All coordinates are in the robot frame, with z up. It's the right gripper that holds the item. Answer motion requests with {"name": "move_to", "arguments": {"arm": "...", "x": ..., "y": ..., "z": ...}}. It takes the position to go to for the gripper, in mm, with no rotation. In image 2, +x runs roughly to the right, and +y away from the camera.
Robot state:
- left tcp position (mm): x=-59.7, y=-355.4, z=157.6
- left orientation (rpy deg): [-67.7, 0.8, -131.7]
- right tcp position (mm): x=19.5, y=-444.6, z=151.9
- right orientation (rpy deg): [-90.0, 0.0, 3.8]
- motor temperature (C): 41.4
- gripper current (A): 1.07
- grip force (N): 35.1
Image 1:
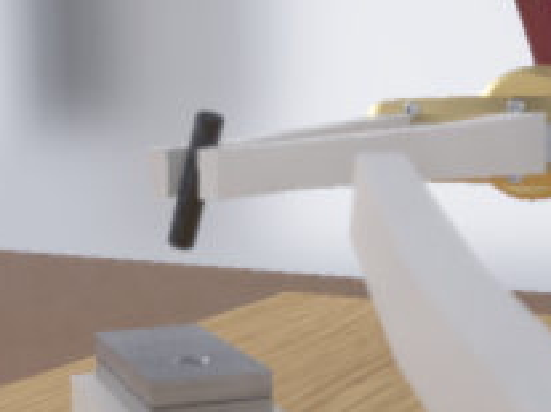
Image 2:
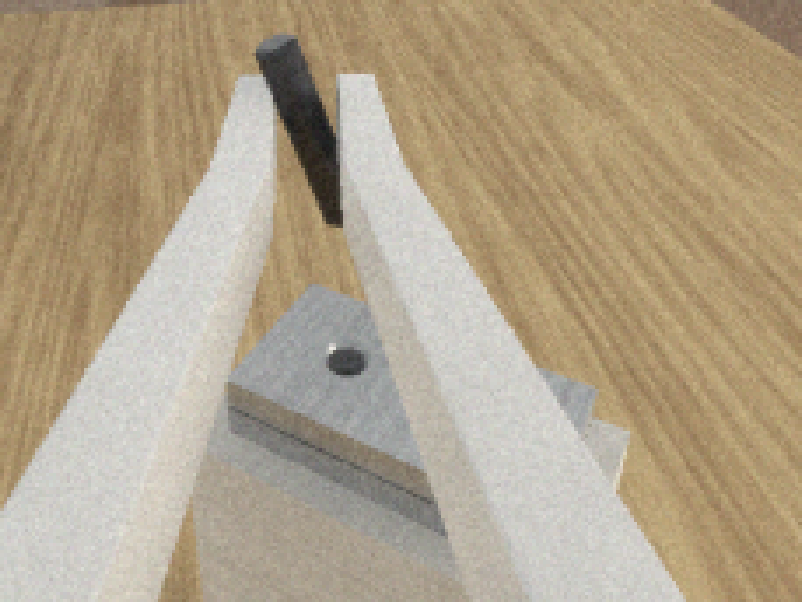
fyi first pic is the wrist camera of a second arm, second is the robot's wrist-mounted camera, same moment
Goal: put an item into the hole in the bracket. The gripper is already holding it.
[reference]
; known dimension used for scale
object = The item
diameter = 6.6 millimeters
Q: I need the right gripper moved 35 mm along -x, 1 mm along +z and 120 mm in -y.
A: {"name": "move_to", "arguments": {"arm": "right", "x": -15.5, "y": -564.6, "z": 152.9}}
